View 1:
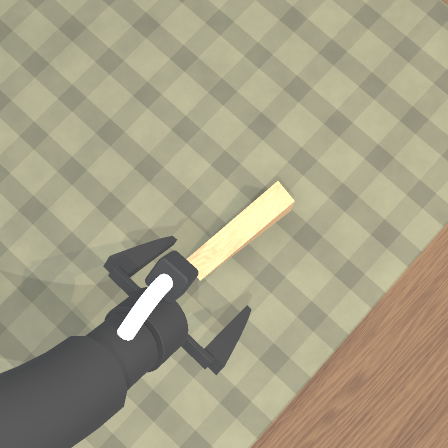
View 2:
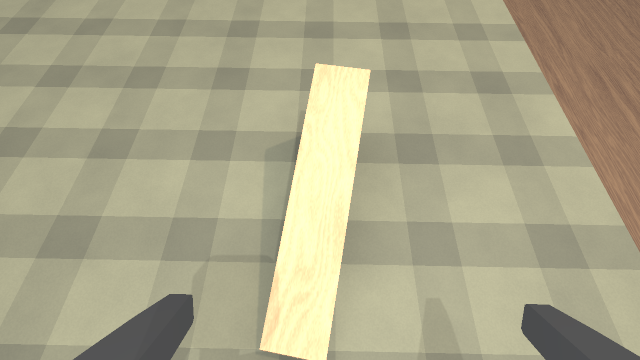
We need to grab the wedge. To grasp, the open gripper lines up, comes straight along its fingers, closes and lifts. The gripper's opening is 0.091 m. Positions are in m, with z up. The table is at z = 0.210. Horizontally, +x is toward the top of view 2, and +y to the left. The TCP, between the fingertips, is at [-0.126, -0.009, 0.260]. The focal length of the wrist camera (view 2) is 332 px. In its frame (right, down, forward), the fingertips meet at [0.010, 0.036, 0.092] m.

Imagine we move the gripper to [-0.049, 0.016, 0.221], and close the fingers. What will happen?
It's held firmly, and lifts cleanly.

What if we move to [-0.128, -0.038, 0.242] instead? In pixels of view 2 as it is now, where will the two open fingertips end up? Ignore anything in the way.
[299, 328] and [587, 336]

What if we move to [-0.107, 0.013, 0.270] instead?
[116, 231] and [438, 239]

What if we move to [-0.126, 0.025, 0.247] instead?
[96, 317] and [388, 325]
